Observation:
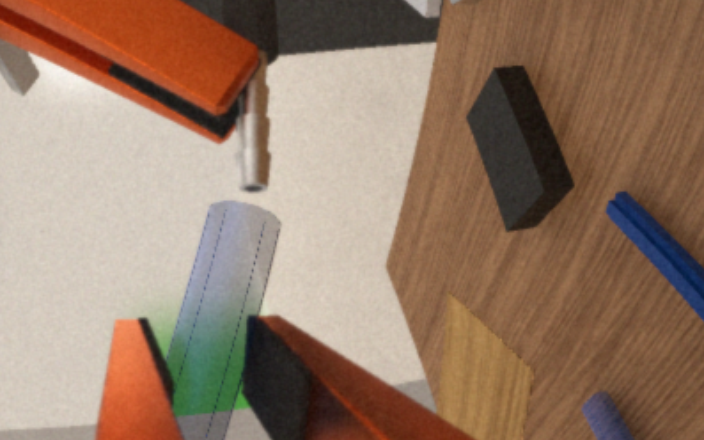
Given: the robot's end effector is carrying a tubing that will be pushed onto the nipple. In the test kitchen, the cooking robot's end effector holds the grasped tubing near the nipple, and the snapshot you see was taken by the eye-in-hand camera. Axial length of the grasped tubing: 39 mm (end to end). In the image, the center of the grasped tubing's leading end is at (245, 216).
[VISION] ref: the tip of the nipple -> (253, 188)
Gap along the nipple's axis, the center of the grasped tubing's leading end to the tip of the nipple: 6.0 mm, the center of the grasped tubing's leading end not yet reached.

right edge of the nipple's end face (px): (267, 188)
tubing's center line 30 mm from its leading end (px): (196, 393)
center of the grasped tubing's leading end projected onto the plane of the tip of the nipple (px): (245, 181)
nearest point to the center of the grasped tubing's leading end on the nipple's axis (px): (253, 222)
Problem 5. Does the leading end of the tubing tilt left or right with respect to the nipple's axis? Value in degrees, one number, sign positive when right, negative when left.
12.7
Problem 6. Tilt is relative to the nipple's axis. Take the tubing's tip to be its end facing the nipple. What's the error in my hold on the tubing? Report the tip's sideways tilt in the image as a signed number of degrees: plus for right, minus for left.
12.7°
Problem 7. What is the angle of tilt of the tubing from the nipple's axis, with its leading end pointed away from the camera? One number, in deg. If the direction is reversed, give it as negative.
3.7
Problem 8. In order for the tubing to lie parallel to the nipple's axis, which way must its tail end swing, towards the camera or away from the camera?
away
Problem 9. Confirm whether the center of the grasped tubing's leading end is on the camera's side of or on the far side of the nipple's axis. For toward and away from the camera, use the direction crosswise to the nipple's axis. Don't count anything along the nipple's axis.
camera's side
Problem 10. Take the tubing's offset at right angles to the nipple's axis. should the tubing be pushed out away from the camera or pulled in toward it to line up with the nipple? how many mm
pushed out away from the camera, 3.4 mm
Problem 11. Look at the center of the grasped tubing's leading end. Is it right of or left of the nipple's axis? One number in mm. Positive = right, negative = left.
-1.4
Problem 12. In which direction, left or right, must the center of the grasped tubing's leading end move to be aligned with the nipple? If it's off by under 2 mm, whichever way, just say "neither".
neither
